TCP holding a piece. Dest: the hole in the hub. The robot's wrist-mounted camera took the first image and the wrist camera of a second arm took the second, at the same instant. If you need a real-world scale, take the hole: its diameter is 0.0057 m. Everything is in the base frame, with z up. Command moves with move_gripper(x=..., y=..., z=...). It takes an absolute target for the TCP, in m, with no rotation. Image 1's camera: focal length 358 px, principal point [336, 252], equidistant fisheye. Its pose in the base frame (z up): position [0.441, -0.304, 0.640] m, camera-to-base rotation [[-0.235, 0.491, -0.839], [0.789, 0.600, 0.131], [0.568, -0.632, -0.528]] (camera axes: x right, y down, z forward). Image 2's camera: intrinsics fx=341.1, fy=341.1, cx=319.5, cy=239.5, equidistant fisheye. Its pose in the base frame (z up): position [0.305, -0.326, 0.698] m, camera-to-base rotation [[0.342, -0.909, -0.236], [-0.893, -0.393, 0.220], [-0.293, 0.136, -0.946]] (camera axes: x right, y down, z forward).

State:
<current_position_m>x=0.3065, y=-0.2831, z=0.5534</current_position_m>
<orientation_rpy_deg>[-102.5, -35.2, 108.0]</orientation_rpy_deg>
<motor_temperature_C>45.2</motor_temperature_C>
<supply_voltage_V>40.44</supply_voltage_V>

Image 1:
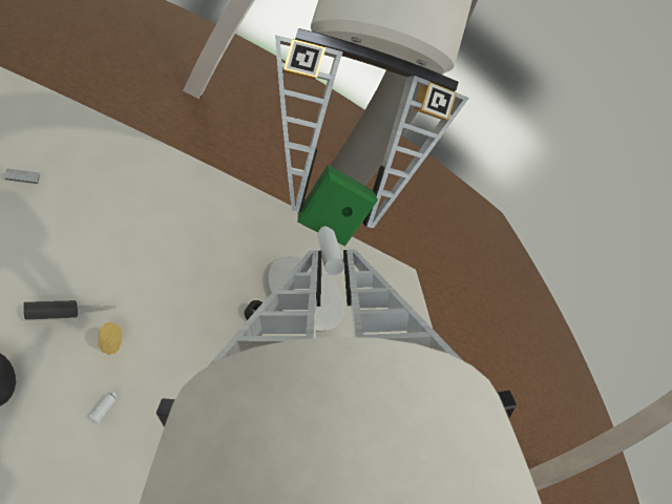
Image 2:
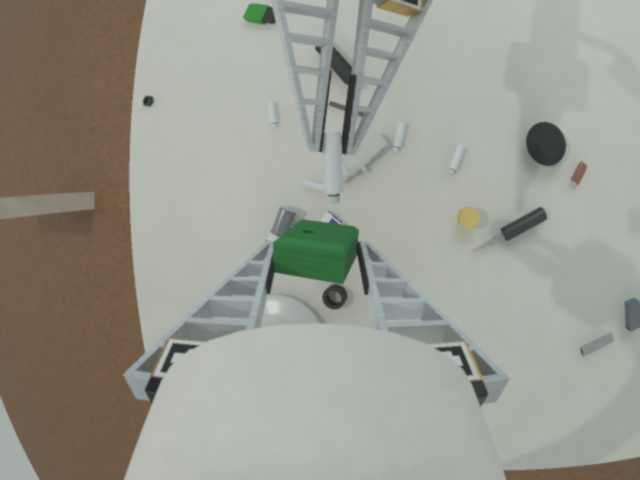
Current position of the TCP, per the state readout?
x=0.3065, y=-0.2831, z=0.5534

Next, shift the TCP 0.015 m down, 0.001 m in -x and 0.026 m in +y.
move_gripper(x=0.3055, y=-0.2571, z=0.5384)
